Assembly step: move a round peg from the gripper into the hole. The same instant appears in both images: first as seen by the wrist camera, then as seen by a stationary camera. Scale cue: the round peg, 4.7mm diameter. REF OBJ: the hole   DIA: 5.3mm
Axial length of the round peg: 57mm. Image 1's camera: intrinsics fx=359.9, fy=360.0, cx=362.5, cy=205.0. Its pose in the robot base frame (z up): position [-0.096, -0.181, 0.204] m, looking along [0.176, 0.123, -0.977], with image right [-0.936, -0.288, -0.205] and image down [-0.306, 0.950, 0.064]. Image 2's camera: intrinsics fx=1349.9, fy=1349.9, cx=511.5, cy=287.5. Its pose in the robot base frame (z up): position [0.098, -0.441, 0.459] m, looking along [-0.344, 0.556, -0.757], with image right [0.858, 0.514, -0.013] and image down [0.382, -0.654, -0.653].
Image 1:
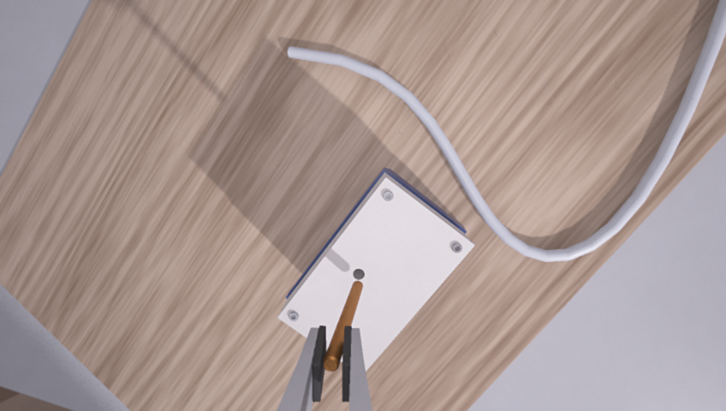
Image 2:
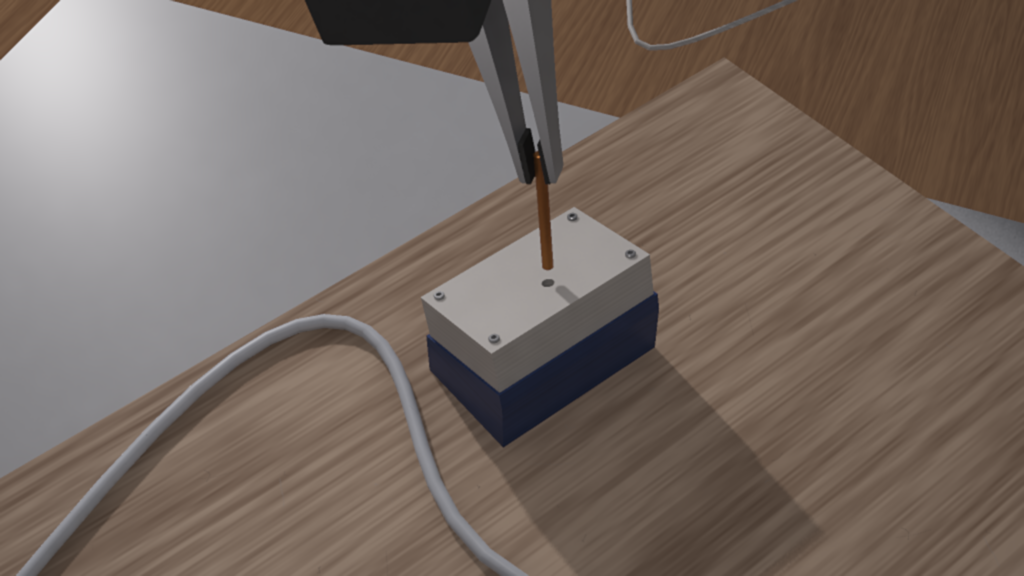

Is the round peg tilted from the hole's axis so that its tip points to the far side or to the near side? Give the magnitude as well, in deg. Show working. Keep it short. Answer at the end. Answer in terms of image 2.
If it were straight, the round peg would be seen about 52° from end-on
It's seen about 49° from end-on
Its back end leans 52 - 49 = 3° to the near side, so its tip points to the far side
Final answer: 3 deg to the far side

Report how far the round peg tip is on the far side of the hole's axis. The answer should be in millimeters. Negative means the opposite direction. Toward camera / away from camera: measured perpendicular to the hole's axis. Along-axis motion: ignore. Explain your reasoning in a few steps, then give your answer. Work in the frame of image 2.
Image 2: tip at x=547, y=267, hole at x=548, y=282
Image 1: tip at x=357, y=285, hole at x=358, y=274
Let g be the gap along the axis, d the offset away from image 2's camera, and s the offset to the right in image 2
s ≈ 1.0 mm
In image 2 it looks 6.1 mm out along the axis: 0.78 g + 0.63 d = 6.1
In image 1 it looks 4.6 mm out along the axis: 0.38 g + 0.82 d + 0.42 s = 4.6
Solving: g = 5.9 mm, d = 2.4 mm
Final answer: 2.4

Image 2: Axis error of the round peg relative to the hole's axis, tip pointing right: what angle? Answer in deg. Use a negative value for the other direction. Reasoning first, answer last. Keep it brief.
Tip at x=547, y=267
50 mm back along its center line: x=540, y=167
If it were straight, that would be at x=531, y=164
The difference has a component of 9.1 px right
At about 2.67 px/mm, that's 9.1 / 2.67 = 3.4 mm
Its back end leans asin(3.4 / 50) = 4° that way, so its tip points left
Final answer: -4
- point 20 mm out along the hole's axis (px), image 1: x=356, y=294
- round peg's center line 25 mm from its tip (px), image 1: x=348, y=312
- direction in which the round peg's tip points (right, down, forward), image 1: [0.12, -0.17, 0.98]
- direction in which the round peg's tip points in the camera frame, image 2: [0.07, 0.74, 0.67]
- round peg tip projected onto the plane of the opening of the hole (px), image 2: x=549, y=278
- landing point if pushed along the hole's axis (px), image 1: x=358, y=279

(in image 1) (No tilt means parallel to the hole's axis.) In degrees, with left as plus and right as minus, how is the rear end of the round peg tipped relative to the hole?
+5°

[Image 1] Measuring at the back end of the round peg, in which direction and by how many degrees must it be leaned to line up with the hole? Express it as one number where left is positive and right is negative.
-5°
